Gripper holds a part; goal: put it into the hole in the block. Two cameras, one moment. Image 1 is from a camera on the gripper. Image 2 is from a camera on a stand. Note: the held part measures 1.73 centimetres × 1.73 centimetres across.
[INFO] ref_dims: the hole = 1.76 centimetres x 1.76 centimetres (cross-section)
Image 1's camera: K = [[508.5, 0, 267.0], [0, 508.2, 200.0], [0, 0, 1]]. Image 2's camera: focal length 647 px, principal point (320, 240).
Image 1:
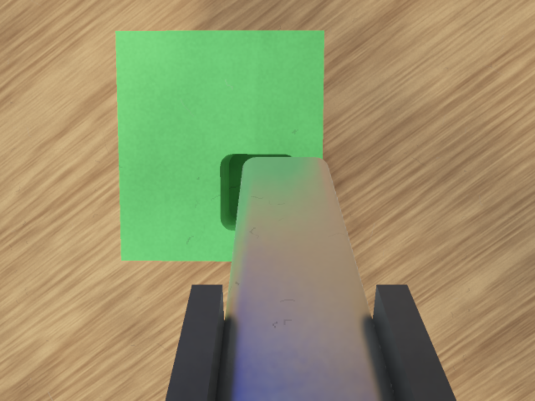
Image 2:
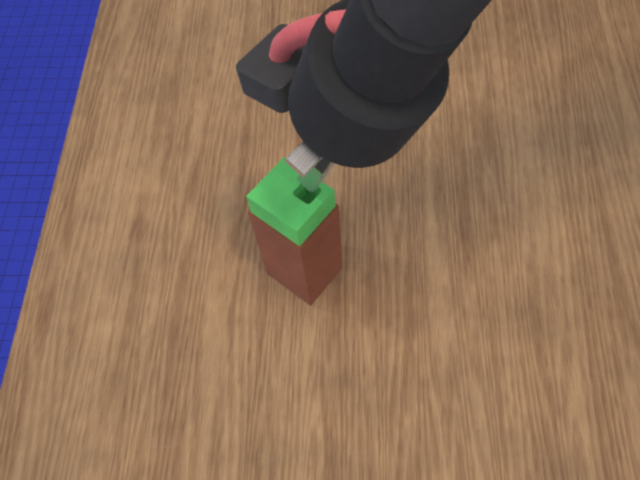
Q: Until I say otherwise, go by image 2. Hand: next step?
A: Swing the part's rear end 15° left and 14° farther from the camera, pivoting on its leading end. Move the part 4.1 mm left and 4.2 mm closer to the camera. Then guide it straight in.
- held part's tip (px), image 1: (285, 196)
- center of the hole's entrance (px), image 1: (258, 192)
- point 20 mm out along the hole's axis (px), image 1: (254, 201)
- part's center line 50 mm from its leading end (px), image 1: (298, 379)
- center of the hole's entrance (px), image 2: (307, 191)
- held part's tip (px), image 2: (310, 178)
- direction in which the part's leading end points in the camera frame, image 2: [-0.23, 0.26, 0.94]
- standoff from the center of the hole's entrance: 11.7 mm
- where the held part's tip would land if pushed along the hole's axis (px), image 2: (311, 186)
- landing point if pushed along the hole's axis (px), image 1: (284, 192)
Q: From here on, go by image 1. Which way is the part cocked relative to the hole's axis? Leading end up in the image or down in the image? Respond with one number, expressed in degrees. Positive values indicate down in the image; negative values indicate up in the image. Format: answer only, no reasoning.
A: -20
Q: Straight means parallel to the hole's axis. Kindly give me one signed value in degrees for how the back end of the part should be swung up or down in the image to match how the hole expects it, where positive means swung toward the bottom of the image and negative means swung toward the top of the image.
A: -20°
